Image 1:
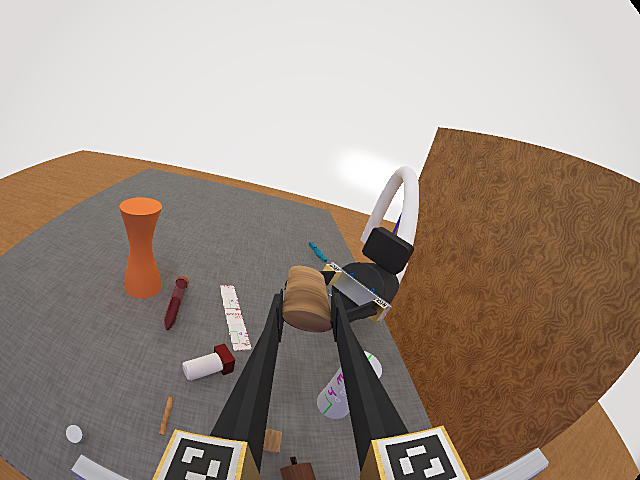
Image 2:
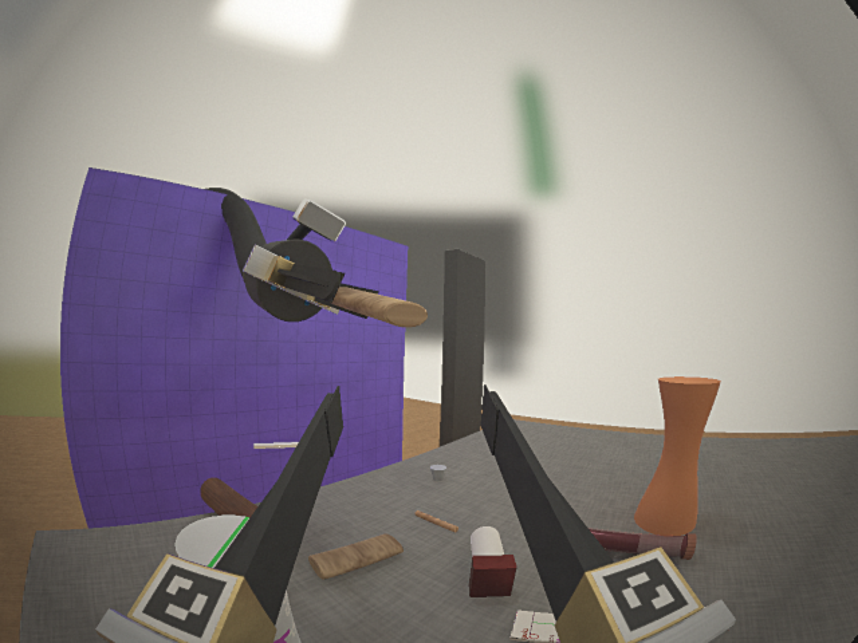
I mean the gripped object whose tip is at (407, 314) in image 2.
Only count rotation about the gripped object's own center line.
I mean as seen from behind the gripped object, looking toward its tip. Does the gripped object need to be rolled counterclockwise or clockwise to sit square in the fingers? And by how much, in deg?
17.9° counterclockwise
